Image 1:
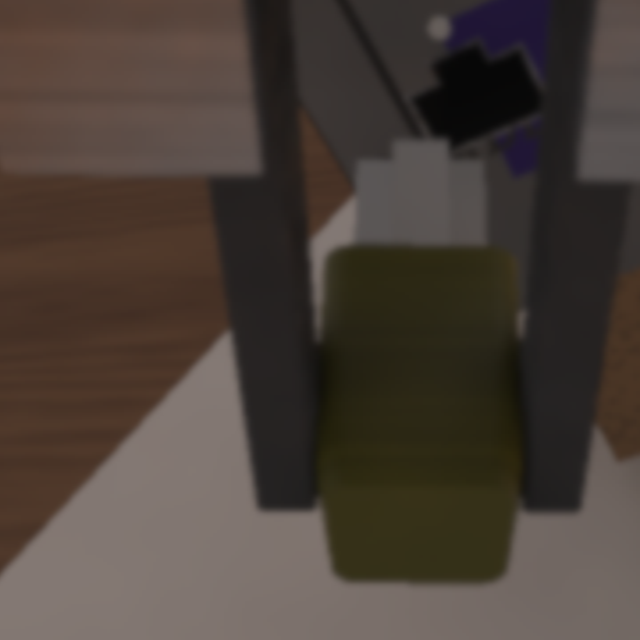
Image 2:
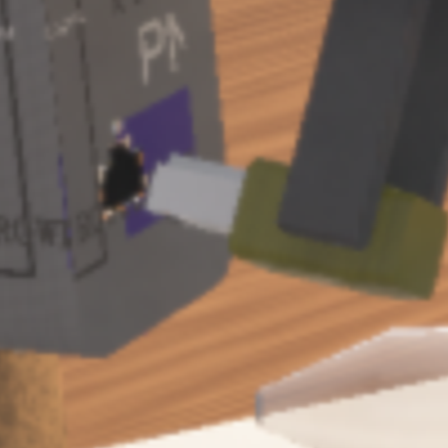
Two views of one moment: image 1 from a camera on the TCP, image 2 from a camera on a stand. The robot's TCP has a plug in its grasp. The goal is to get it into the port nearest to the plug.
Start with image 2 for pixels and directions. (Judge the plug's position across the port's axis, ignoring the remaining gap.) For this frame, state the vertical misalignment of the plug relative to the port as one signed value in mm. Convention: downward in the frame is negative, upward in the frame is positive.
-1 mm

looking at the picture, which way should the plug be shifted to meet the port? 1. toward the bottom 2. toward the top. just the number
2

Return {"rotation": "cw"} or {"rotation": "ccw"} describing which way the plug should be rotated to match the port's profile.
{"rotation": "ccw"}

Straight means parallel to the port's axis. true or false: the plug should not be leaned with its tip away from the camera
false

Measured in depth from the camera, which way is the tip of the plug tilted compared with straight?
Toward the camera

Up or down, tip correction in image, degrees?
Down 7°

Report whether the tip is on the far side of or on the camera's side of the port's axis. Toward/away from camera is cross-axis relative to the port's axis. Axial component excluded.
camera's side
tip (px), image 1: [420, 187]
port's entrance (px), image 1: [479, 103]
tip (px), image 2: [167, 193]
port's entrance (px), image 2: [122, 181]
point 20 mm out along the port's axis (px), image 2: [241, 189]
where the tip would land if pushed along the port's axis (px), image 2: [103, 189]
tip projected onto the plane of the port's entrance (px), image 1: [427, 122]

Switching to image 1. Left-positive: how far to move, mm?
-5 mm

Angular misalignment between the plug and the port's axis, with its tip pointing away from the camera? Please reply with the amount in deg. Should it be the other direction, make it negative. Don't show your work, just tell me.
-7

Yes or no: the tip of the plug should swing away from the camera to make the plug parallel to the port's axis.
yes
